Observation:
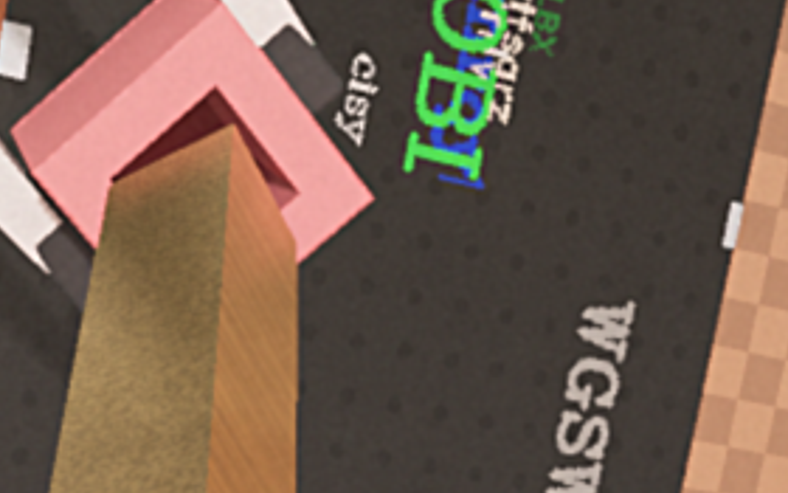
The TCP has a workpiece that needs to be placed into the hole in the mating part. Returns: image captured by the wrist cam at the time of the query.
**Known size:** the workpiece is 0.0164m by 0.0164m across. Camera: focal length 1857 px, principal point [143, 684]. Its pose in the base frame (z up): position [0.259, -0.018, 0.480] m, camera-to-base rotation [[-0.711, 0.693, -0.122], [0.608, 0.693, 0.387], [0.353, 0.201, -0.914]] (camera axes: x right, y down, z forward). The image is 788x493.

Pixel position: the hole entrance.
[205, 186]
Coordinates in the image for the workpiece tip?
[203, 212]
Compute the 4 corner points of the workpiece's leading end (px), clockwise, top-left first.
[116, 186], [231, 128], [289, 238], [177, 290]
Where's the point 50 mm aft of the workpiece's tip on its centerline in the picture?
[182, 437]
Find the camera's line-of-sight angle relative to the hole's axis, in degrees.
13 deg
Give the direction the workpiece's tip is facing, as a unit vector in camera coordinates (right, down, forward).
[0.07, -0.63, 0.77]
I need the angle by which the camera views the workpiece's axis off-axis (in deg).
25 deg
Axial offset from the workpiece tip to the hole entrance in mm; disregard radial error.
Hard to tell from nearly end-on: probably 1 to 25 mm. A look from the side would settle it.
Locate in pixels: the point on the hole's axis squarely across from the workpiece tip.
[219, 200]
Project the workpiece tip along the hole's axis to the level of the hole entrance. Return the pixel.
[190, 197]
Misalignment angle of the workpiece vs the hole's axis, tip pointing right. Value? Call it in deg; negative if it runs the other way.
11
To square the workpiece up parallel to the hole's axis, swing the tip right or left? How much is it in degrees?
Left, 11 deg
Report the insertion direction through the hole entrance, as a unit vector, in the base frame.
[-0.30, 0.00, -0.96]
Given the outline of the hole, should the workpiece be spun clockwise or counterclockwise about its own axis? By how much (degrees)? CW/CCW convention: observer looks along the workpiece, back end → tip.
Counterclockwise, 10 deg
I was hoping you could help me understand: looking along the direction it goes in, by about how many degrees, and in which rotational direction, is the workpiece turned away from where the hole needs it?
10° clockwise
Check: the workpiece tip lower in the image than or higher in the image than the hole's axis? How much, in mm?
Lower, 1.4 mm
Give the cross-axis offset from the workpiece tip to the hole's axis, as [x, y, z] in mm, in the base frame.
[-2.2, 0.1, 0.7]
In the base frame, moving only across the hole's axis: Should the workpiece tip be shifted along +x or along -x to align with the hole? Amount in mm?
-x, 2.2 mm
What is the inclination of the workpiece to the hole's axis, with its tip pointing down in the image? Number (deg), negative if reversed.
-16
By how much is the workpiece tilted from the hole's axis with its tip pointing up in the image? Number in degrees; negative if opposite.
16
